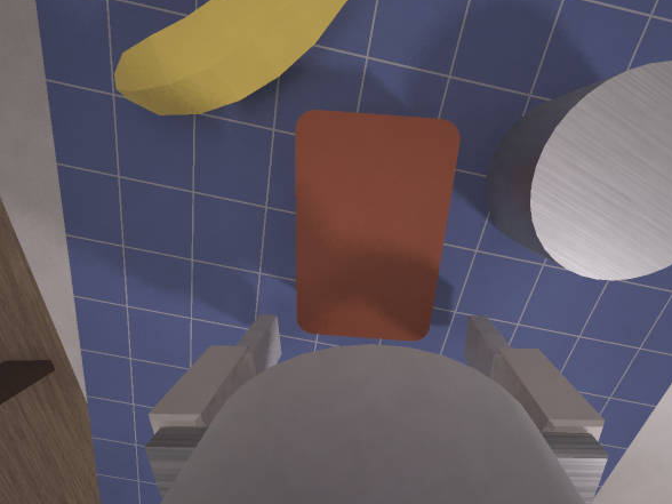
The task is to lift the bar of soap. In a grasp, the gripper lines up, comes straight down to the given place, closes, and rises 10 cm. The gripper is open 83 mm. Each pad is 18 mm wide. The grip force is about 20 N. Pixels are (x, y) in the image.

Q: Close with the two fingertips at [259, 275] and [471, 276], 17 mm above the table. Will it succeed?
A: Yes.
